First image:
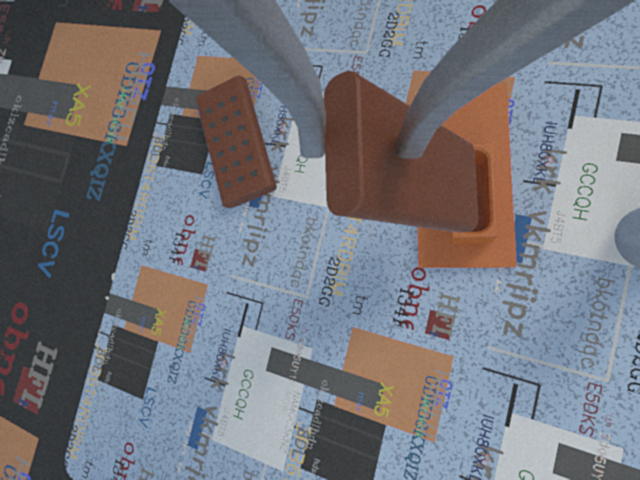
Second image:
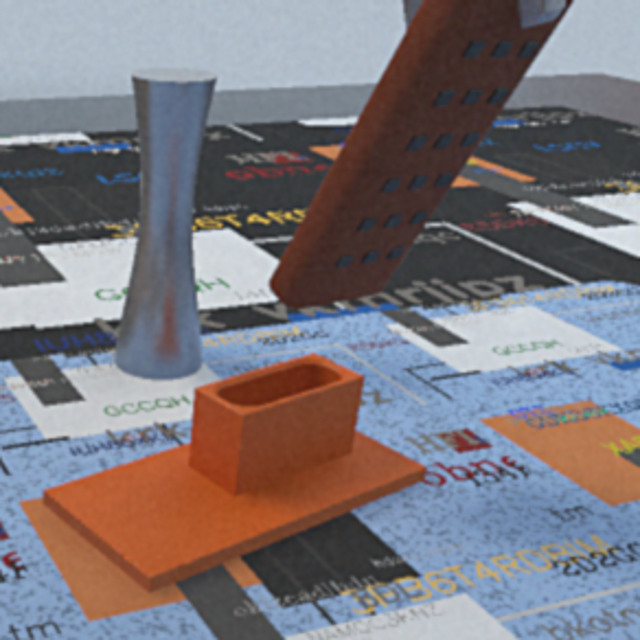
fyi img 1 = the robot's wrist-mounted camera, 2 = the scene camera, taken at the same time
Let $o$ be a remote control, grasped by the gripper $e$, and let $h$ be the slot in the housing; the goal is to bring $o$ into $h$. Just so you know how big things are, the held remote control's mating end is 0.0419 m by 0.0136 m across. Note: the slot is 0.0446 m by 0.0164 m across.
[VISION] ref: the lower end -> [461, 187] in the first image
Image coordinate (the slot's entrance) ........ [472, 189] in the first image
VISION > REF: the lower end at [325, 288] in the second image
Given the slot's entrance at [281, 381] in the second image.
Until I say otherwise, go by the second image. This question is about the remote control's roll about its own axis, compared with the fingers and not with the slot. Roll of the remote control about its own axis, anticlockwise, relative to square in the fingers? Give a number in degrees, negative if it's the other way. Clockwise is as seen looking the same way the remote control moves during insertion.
1.9
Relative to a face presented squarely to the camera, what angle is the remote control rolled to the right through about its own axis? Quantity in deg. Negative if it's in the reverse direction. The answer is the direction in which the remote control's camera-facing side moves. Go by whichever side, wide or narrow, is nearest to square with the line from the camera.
-31.5
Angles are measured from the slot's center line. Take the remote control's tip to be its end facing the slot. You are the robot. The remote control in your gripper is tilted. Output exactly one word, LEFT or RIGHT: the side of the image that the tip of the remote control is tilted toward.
LEFT
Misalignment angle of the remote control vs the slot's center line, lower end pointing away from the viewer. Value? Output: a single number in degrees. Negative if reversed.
13.9
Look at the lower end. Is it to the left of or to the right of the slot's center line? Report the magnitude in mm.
right, 9.2 mm
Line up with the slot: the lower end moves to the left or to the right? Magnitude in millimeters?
left, 9.2 mm
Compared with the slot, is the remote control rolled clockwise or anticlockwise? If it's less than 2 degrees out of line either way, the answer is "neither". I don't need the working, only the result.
neither
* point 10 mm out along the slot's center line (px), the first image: [474, 184]
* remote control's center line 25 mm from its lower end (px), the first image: [438, 178]
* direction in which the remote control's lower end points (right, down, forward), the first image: [0.66, 0.04, 0.75]
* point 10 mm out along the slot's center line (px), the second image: [284, 351]
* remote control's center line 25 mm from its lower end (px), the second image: [368, 216]
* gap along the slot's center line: 30.7 mm
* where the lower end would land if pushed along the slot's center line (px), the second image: [311, 384]
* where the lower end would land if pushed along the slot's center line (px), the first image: [459, 201]
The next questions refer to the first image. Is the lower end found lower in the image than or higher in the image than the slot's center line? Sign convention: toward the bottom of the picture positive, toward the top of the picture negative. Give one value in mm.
6.0
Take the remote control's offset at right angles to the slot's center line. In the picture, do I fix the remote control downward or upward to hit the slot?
Fix it upward in the picture.
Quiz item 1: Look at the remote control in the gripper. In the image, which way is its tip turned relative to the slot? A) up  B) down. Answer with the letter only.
A
